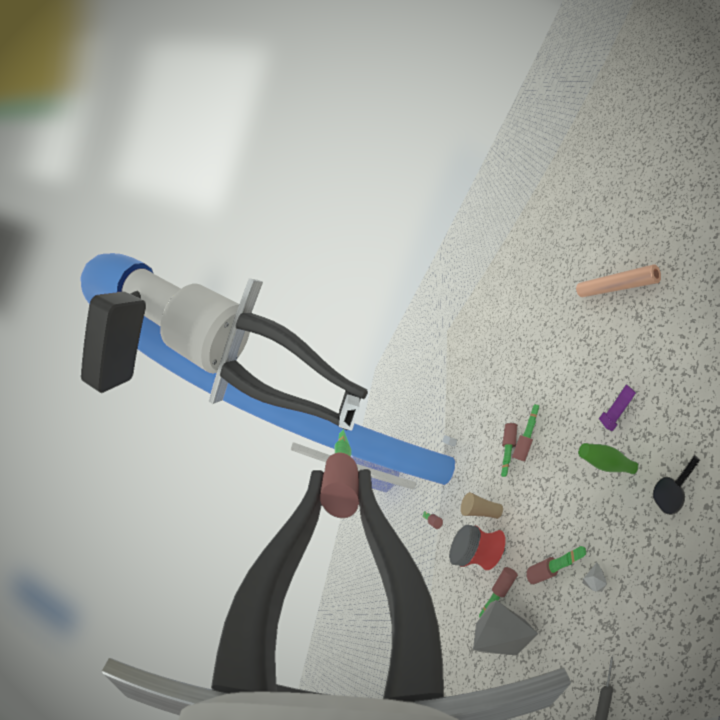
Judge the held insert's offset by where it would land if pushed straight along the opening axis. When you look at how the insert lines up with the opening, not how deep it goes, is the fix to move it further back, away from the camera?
No
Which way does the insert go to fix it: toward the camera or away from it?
Toward the camera, 1.7 mm.
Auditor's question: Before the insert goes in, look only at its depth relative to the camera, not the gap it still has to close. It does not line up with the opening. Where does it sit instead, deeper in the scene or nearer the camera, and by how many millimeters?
Deeper in the scene, 1.7 mm
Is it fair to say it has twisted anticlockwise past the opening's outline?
Yes
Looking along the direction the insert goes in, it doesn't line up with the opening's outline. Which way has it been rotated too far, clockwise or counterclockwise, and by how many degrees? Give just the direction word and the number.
counterclockwise 36
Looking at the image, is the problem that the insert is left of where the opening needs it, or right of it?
It's left of it.
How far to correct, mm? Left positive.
-2.8 mm
